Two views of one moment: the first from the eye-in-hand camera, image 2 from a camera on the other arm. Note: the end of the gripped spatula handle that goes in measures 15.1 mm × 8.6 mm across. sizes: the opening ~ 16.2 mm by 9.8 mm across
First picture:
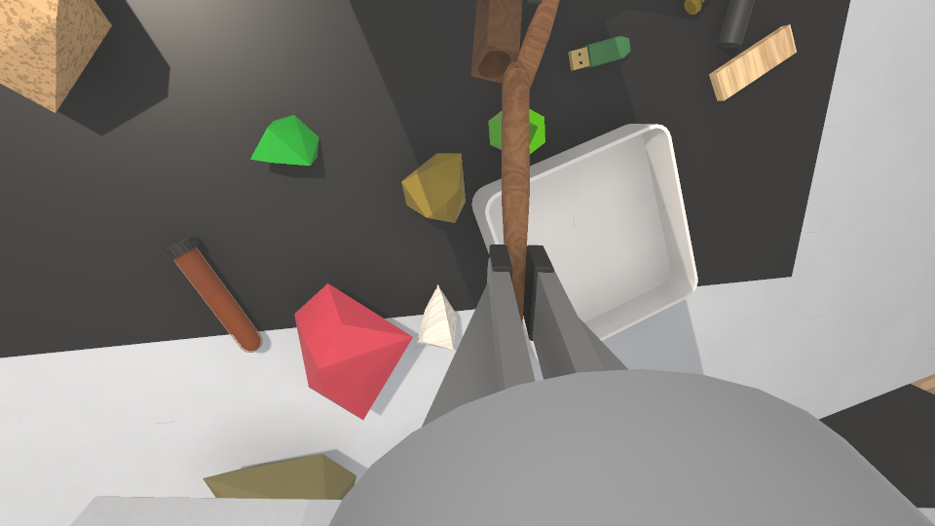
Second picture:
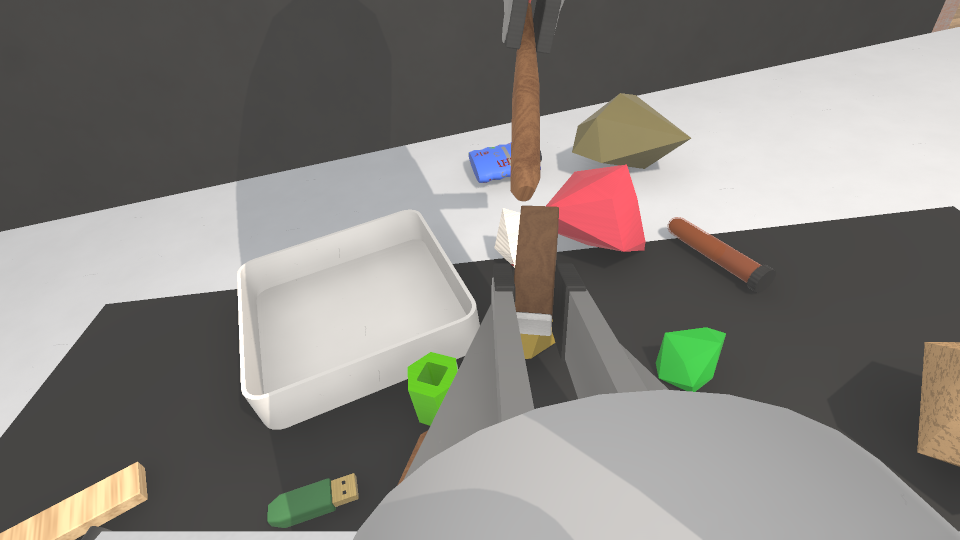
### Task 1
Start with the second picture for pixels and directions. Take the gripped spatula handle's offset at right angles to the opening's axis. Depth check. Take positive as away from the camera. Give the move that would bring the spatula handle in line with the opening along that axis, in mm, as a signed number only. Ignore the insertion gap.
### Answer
+7.3

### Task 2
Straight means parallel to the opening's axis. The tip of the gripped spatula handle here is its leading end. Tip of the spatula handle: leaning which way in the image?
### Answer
Right

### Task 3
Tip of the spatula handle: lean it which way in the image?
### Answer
Left

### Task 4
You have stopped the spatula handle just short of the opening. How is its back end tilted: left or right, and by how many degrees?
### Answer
Left, 4°

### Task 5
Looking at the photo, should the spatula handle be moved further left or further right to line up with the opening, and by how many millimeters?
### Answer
Further right, 5.9 mm

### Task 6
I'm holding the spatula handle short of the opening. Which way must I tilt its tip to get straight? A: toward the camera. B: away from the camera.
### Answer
B

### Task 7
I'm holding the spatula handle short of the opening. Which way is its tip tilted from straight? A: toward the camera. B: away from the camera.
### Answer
A

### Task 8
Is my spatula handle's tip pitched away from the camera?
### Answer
No.
